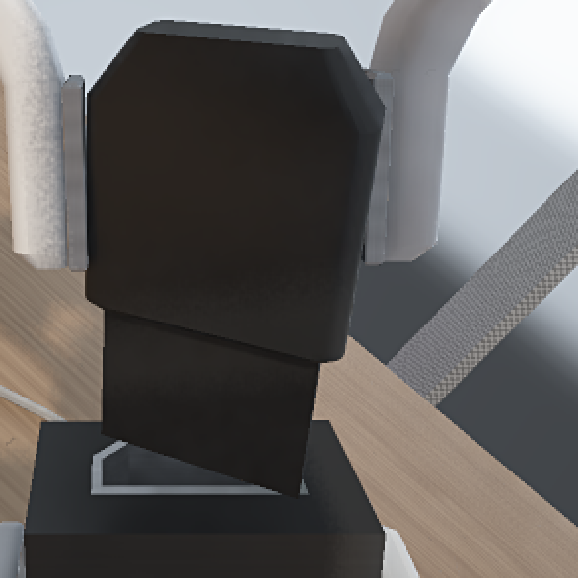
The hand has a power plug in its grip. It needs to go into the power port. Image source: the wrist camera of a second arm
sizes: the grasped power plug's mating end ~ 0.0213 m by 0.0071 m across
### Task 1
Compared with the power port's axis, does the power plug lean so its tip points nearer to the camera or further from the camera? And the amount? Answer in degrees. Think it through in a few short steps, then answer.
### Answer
If it were straight, the power plug would be seen about 53° from end-on
It's seen about 48° from end-on
Its rear end leans 53 - 48 = 5° nearer to the camera, so its tip points further from the camera
Final answer: further, 5 degrees
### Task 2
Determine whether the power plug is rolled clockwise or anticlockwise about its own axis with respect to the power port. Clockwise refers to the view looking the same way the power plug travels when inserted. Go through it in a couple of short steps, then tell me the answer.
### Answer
Across its tip, its midline runs from (113, 415) to (303, 475)
Matched to the power port, that would run from (105, 441) to (300, 446)
So it's rolled about 23° clockwise
Final answer: clockwise
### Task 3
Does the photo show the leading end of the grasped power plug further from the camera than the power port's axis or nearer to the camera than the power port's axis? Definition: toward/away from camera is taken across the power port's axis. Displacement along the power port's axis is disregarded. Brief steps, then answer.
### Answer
Tip at (203, 444), power port at (194, 463)
Gap along the axis ≈ 5.9 mm
Pushed straight in, it lands at (201, 490)
Its miss has a component of 25.6 px nearer to the camera
Scale that way ≈ 6.07 px/mm
Offset = 25.6 / 6.07 = 4.2 mm
Final answer: nearer
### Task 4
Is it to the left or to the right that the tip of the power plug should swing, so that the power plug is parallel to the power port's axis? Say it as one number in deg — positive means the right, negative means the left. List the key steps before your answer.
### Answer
Tip at (203, 444)
30 mm back along its center line: (225, 192)
If it were straight, that would be at (209, 181)
The difference has a component of 14.8 px to the right
At about 10.48 px/mm, that's 14.8 / 10.48 = 1.4 mm
Its rear end leans asin(1.4 / 30) = 3° that way, so its tip points to the left
Final answer: 3
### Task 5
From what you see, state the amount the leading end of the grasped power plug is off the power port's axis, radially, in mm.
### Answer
4.3 mm
